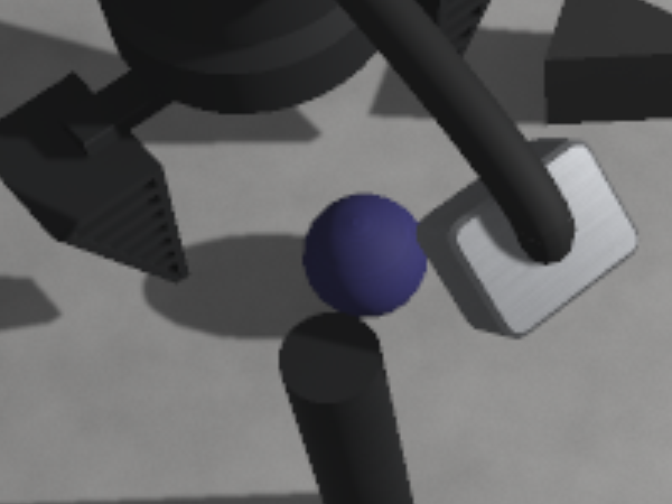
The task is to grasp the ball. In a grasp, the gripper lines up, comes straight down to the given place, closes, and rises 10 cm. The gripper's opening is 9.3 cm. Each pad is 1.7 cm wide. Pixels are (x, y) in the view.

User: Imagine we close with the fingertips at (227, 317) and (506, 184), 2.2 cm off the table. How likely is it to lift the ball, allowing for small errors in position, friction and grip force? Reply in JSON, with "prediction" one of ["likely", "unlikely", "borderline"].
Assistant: {"prediction": "likely"}
